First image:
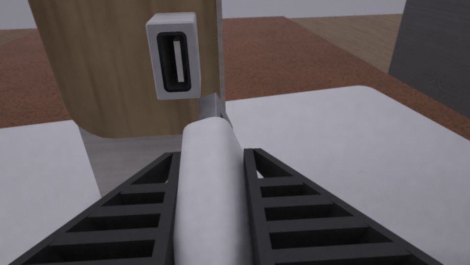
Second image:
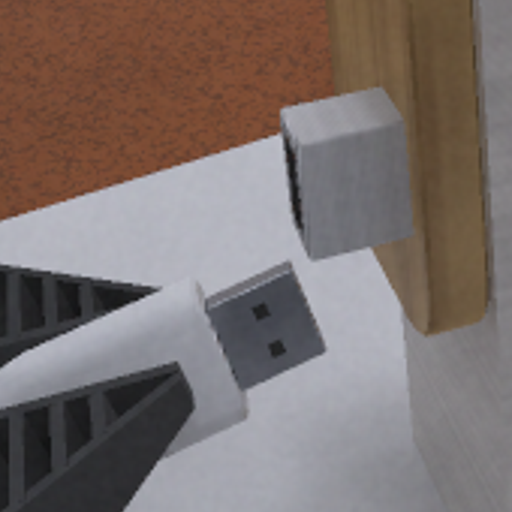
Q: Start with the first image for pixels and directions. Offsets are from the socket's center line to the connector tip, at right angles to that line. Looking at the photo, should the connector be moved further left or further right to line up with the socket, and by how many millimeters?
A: Further left, 10.6 mm

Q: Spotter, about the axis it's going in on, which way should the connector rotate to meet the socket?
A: Clockwise

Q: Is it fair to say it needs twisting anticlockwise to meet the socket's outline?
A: No

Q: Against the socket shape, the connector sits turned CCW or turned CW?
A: CCW

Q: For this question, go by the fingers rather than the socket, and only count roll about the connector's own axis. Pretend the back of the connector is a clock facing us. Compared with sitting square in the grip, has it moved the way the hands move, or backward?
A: It has moved backward, 19°.

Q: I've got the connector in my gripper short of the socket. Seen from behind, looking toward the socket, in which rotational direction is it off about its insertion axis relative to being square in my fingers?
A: Counter-clockwise

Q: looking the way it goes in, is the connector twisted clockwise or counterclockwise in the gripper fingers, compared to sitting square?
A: counterclockwise

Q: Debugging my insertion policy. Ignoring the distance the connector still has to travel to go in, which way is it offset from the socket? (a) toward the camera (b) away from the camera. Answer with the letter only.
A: b

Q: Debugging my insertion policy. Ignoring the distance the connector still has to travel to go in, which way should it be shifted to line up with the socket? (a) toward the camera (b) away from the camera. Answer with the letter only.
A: a

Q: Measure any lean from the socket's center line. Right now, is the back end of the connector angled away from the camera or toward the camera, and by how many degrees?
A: Away from the camera, 14 degrees
